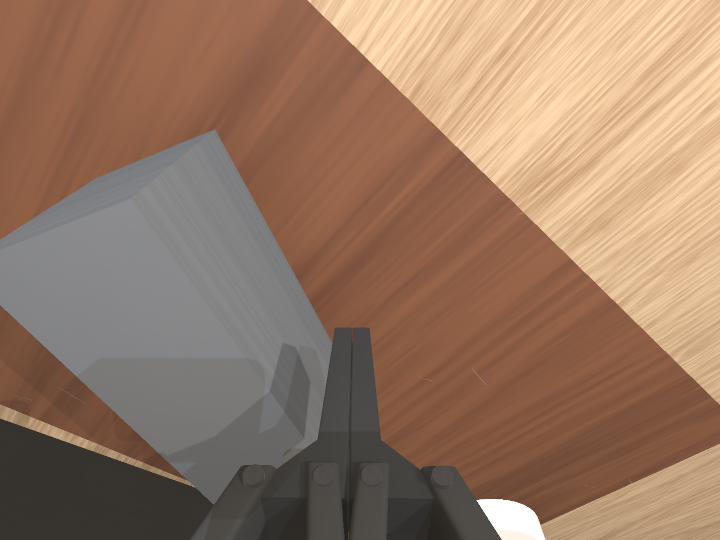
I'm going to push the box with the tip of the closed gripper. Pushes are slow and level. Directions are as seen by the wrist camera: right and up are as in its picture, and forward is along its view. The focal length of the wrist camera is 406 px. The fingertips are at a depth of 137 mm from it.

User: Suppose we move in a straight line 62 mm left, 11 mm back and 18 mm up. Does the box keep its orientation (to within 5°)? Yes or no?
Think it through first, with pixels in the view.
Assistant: The push goes from (352, 351) to (152, 301).
In the view, it goes mostly left.
The center of mass is at (221, 337). Projected to the push's height, it's at (197, 393).
The push's line passes above the center of mass.
Pushing left, above the center of mass, turns it counterclockwise.
Answer: No
